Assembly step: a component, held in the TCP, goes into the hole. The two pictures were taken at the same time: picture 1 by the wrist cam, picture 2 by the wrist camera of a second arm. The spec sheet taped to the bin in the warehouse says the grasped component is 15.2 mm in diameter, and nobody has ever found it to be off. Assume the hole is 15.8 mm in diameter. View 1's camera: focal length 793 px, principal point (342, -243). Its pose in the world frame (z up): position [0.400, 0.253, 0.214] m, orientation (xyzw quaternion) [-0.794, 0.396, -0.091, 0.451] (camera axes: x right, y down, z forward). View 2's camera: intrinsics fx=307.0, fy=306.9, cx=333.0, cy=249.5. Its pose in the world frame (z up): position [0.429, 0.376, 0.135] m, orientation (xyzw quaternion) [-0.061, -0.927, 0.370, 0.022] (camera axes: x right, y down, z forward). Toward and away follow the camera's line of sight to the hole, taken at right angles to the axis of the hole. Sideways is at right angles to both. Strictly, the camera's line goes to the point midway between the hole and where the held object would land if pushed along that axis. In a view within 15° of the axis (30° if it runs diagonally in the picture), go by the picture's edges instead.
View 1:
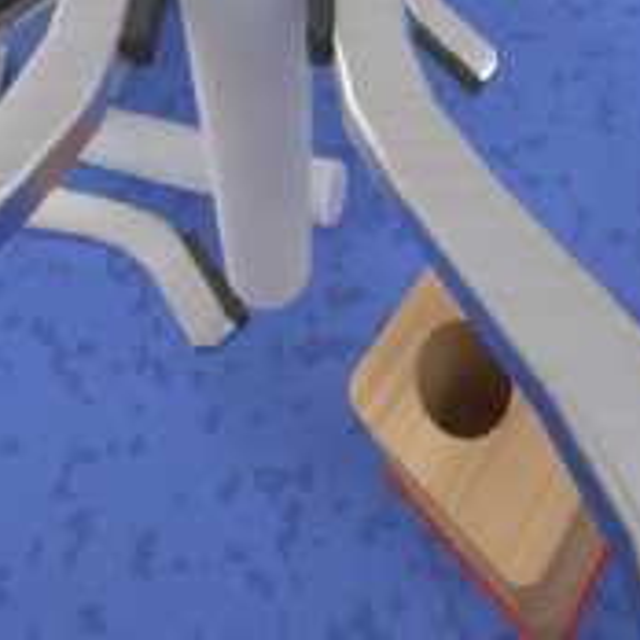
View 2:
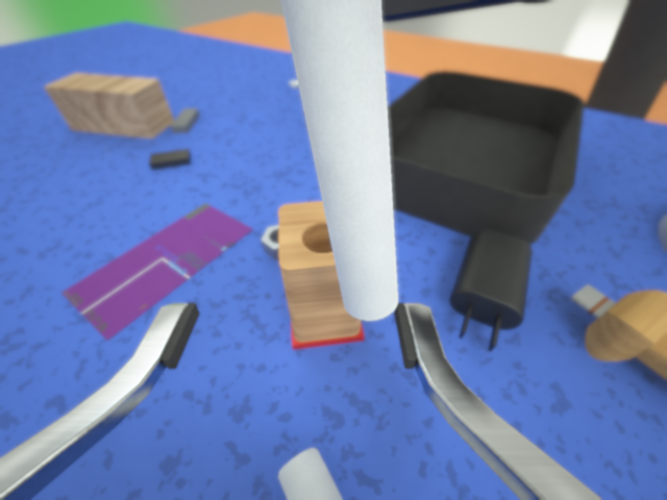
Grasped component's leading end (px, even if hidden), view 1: (269, 262)
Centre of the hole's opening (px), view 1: (463, 375)
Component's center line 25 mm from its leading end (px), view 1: (264, 201)
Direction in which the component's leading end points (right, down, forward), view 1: [-0.02, 0.78, 0.62]
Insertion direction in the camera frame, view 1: [0.21, 0.79, 0.58]
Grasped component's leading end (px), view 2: (370, 301)
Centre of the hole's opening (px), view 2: (323, 236)
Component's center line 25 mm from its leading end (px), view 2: (360, 226)
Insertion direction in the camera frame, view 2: [0.00, 0.69, 0.73]
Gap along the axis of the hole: 6.8 mm
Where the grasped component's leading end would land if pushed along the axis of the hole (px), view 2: (368, 314)
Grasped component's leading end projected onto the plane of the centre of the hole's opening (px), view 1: (279, 277)
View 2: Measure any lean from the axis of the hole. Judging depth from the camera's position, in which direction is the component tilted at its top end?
Away from the camera's position
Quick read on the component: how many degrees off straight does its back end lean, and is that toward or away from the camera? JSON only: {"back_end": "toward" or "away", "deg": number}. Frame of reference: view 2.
{"back_end": "away", "deg": 10}
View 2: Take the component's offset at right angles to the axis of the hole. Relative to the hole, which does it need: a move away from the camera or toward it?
away
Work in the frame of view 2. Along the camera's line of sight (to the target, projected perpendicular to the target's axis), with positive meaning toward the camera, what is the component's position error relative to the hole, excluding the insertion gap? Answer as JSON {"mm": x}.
{"mm": 32.6}
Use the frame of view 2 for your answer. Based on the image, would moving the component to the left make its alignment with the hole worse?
No
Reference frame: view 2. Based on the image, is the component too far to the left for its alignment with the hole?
No
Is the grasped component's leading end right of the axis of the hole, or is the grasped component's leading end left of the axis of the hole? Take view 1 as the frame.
Left
